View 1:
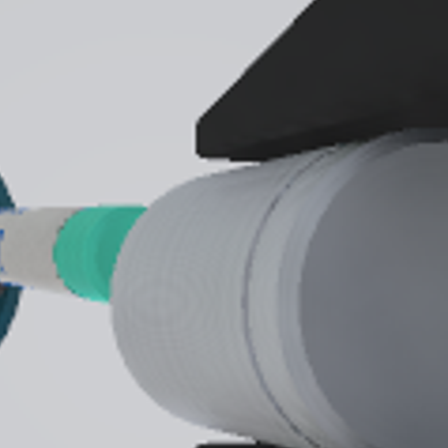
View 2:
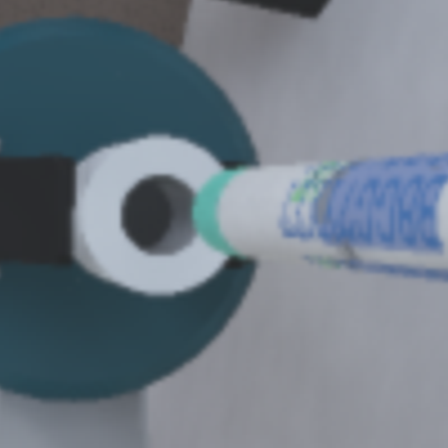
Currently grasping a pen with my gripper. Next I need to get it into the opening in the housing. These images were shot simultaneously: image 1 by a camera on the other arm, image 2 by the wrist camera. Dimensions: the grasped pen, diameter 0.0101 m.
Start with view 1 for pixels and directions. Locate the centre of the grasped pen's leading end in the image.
[136, 256]
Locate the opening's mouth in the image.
[233, 301]
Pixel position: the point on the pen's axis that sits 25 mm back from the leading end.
[67, 251]
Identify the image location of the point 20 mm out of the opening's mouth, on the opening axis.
[151, 301]
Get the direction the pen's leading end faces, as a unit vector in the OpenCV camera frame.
[0.33, 0.06, -0.94]
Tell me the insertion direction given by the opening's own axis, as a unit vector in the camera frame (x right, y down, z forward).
[0.33, 0.01, -0.94]
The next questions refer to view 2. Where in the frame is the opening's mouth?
[161, 215]
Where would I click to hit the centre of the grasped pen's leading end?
[233, 212]
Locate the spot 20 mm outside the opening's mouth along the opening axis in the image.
[187, 216]
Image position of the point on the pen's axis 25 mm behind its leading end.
[293, 213]
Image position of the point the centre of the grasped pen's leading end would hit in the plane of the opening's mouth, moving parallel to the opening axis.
[194, 211]
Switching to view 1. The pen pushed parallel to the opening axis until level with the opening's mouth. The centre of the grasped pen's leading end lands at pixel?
[241, 247]
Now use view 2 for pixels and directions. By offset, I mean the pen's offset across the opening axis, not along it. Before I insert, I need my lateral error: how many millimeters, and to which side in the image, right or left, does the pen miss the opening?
4 mm, right
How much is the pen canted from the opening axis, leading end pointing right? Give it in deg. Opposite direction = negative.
-3.0
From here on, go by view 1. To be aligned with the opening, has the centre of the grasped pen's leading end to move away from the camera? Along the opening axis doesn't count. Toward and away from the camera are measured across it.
no
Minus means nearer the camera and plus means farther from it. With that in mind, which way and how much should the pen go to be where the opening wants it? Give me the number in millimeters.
-1 mm
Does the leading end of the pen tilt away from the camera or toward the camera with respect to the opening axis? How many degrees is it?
toward, 0.2 degrees
